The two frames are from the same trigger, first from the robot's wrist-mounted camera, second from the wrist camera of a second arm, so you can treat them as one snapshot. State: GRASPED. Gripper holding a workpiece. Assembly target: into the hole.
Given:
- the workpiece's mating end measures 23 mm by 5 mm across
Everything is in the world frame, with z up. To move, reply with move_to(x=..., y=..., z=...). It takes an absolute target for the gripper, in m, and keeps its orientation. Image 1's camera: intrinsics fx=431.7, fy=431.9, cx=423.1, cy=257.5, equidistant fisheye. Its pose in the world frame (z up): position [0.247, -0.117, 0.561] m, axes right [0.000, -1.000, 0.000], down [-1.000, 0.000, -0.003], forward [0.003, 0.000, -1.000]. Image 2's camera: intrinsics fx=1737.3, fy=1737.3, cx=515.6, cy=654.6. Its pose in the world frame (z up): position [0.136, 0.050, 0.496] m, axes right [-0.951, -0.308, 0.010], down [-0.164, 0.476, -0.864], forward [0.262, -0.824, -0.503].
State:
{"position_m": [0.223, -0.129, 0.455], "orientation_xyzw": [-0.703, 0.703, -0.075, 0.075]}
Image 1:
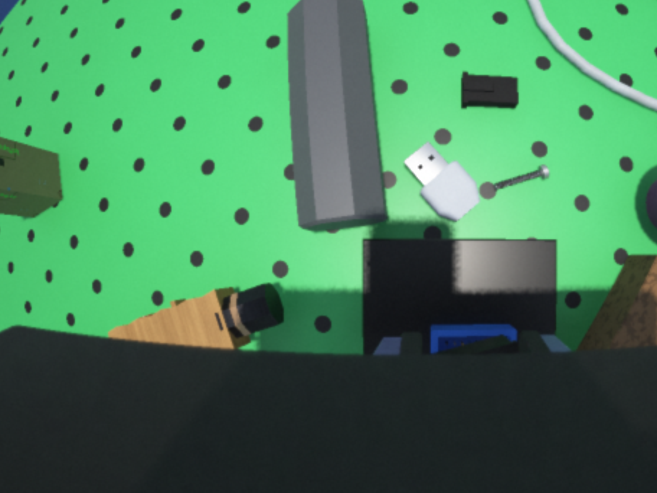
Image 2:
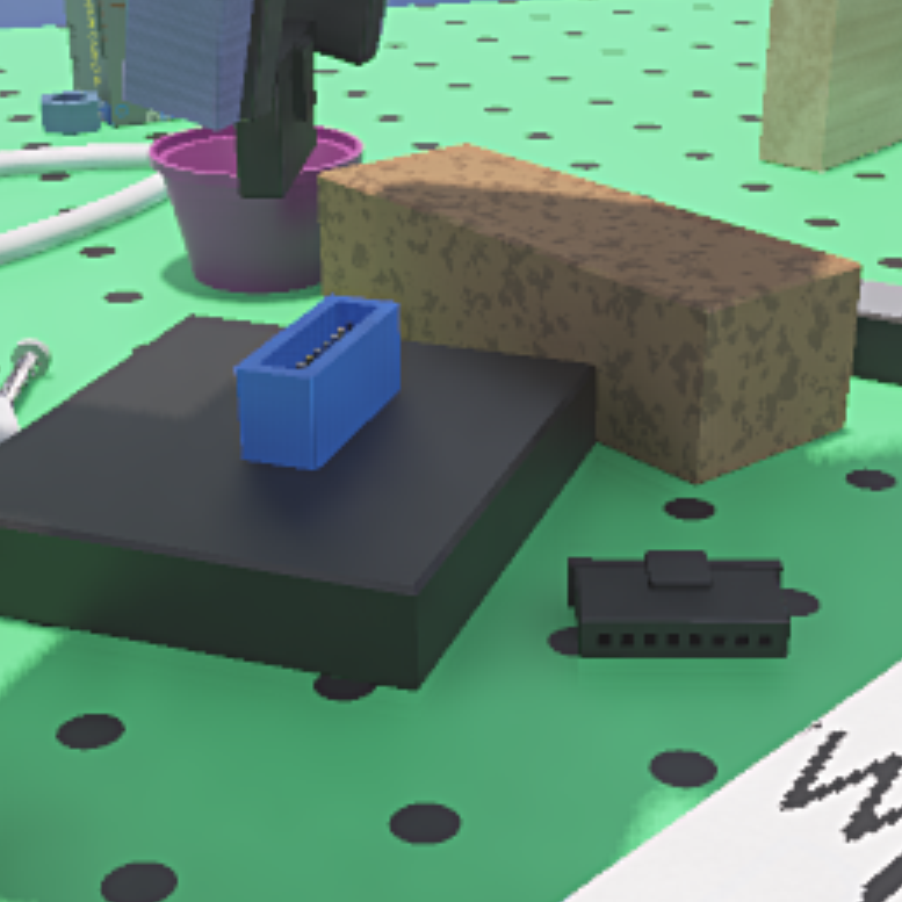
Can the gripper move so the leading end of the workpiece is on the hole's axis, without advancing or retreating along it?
move_to(x=0.221, y=-0.134, z=0.455)
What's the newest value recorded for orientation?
[-0.703, 0.703, -0.075, 0.075]
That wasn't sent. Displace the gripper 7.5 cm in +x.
move_to(x=0.298, y=-0.129, z=0.455)
